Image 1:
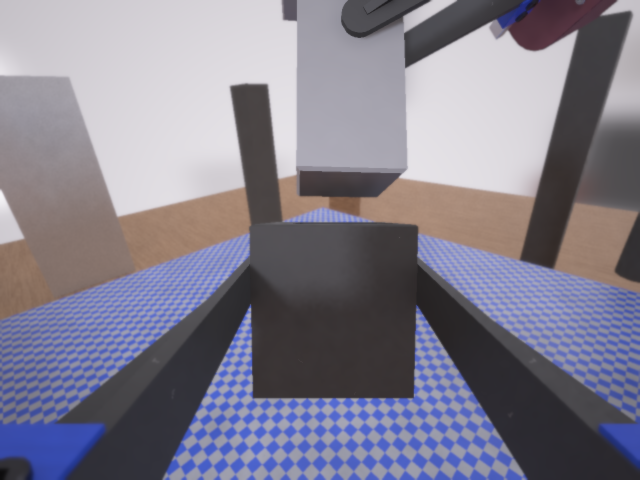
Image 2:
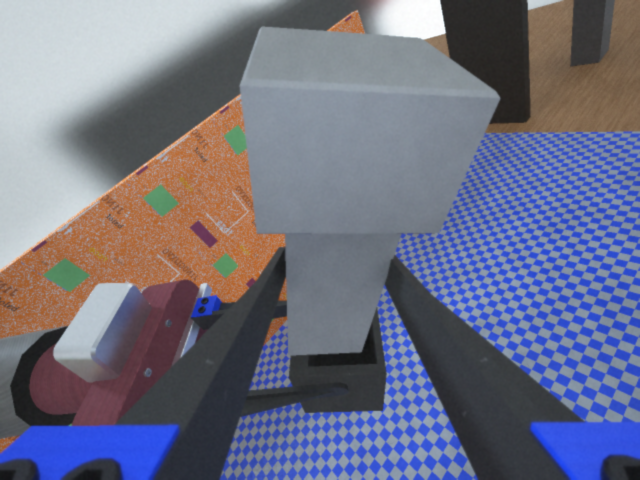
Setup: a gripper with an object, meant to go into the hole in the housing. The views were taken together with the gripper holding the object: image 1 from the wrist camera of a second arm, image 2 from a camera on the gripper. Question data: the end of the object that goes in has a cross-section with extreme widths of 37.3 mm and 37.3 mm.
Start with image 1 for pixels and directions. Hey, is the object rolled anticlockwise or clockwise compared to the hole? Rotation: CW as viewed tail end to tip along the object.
Anticlockwise
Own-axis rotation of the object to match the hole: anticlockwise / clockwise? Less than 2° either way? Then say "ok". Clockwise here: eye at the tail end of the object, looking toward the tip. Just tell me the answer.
Clockwise
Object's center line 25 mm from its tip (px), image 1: (343, 124)
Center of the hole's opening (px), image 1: (340, 223)
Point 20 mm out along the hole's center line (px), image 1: (341, 175)
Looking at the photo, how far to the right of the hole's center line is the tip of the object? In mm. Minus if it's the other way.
1.4
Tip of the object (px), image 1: (344, 186)
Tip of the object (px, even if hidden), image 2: (322, 322)
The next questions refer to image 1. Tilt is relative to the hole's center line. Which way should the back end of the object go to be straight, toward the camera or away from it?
Toward the camera, by 10°.
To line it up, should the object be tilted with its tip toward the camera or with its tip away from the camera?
Tilt it 10° with its tip away from the camera.
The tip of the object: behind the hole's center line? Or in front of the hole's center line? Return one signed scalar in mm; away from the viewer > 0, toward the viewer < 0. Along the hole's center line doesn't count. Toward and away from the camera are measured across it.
-9.5
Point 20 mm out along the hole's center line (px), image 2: (338, 314)
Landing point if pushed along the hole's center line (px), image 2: (325, 335)
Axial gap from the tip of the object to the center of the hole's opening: 14.5 mm
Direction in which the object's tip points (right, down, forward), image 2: [-0.07, 0.71, 0.70]
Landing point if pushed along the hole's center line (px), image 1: (344, 223)
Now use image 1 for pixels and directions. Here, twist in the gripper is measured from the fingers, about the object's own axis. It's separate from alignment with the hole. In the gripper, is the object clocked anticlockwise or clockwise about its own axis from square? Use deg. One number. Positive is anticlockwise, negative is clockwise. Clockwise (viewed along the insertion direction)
4
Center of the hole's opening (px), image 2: (341, 333)
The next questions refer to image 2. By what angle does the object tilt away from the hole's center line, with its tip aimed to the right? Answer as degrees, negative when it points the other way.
-10
